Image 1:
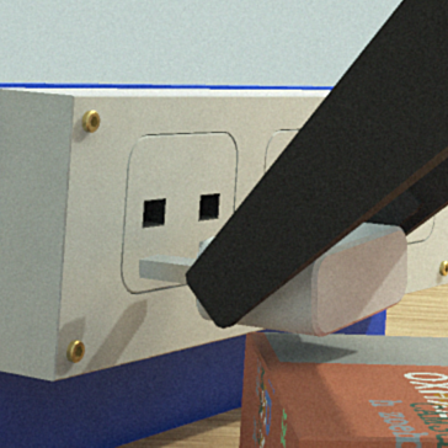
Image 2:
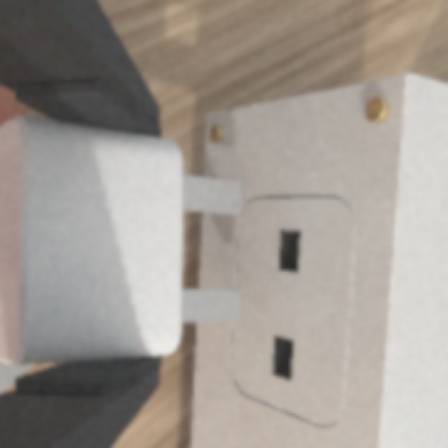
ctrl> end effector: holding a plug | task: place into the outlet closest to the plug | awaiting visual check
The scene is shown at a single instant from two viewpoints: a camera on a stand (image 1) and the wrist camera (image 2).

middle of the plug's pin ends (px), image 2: [237, 251]
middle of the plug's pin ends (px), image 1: [177, 256]
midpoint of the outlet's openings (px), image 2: [285, 304]
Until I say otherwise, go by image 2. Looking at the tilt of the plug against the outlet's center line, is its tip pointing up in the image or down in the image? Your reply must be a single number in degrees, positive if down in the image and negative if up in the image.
0.9
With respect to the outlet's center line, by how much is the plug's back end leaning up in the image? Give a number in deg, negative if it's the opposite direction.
0.9
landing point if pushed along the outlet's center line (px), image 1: [153, 253]
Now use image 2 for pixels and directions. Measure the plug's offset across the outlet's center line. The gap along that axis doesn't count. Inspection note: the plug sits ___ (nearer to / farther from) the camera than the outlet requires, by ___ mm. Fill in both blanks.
Farther from, 8 mm
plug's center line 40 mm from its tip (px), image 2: [51, 243]
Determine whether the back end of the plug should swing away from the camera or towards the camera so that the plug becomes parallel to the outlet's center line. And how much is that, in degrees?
away, 1.1°
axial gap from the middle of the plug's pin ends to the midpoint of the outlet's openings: 6 mm
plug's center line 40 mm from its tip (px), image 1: [331, 275]
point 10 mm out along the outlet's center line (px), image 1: [218, 214]
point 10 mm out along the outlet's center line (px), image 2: [247, 306]
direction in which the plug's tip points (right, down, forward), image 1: [-0.88, -0.02, 0.48]
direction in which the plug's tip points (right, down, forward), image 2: [0.80, 0.01, 0.60]
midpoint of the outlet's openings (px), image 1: [182, 209]
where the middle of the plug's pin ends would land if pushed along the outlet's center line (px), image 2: [260, 252]
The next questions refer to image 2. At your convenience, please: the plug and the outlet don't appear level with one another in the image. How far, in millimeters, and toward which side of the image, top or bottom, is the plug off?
Toward the top, 11 mm
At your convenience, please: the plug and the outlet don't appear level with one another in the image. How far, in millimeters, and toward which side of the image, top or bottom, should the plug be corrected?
Toward the bottom, 11 mm
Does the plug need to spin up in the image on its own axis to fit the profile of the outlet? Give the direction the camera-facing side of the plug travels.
no
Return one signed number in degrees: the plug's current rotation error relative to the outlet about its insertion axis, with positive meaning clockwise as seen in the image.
-5.3
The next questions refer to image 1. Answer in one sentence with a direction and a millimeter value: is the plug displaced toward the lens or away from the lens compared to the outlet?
It is displaced 9 mm toward the lens.
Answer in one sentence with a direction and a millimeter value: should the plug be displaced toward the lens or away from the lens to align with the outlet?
It should be displaced 9 mm away from the lens.
